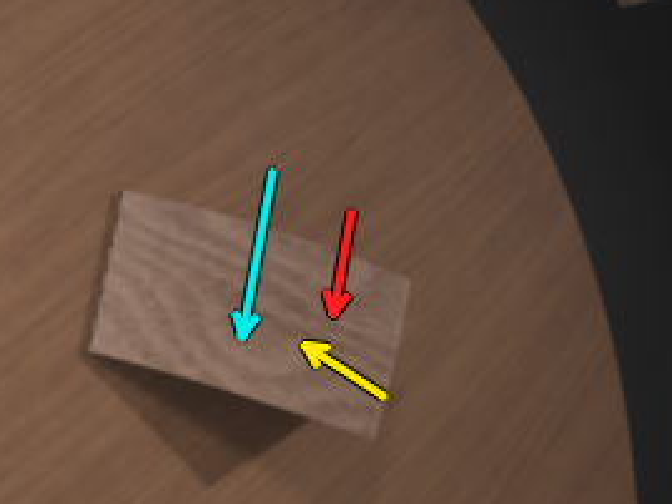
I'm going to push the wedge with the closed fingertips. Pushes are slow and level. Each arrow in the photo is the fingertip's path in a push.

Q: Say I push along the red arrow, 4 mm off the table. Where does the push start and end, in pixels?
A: From (351, 212) to (333, 314)

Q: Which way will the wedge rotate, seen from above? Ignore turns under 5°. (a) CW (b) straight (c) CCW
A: a
